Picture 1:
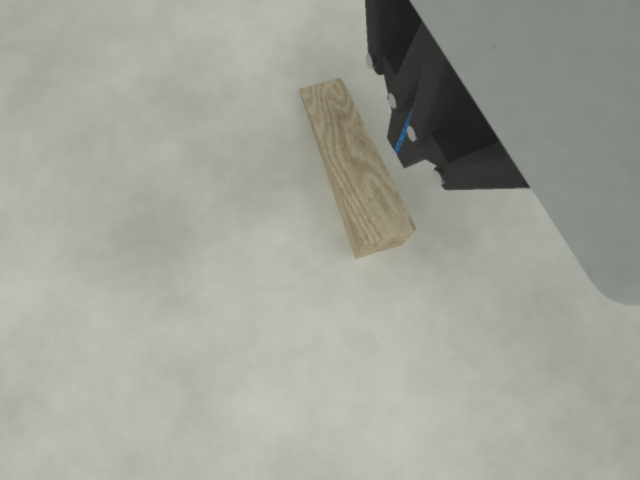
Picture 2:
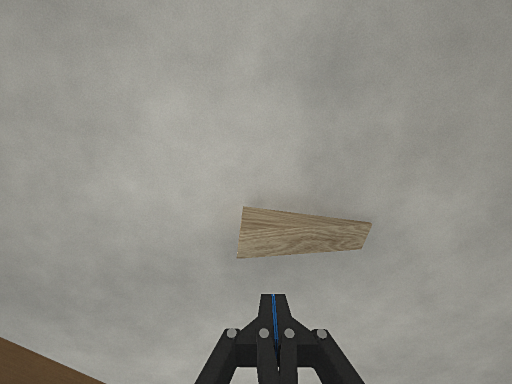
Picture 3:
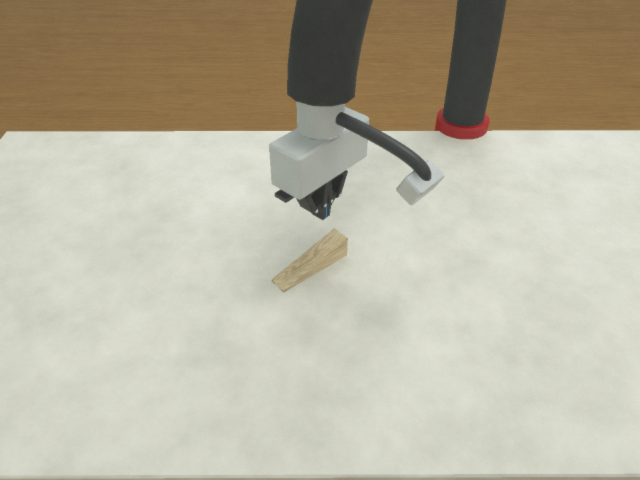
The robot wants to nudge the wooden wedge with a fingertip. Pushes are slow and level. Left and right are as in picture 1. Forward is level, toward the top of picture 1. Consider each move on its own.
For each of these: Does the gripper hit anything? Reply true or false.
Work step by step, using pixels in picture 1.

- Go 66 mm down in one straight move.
Path of the gripper's tip: (418, 142) to (386, 204)
Height above the table: 65 mm to -1 mm
After 39 mm, a finger hits the wooden wedge at (385, 204).
Answer: true

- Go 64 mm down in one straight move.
Path of the gripper's tip: (418, 142) to (386, 202)
Height above the table: 65 mm to 2 mm
After 40 mm, a finger hits the wooden wedge at (385, 205).
Answer: true

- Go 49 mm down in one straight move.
Path of the gripper's tip: (418, 142) to (392, 192)
Height above the table: 65 mm to 17 mm
After 40 mm, a finger hits the wooden wedge at (385, 205).
Answer: true
